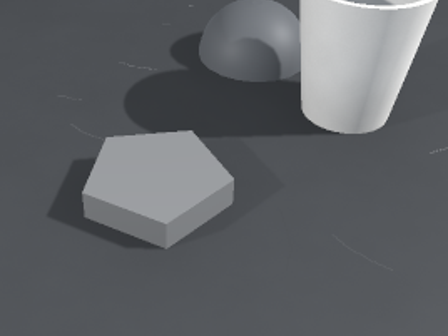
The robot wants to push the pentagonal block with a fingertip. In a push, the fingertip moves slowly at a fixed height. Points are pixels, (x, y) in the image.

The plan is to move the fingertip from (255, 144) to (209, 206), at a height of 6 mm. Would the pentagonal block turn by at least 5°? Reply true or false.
true
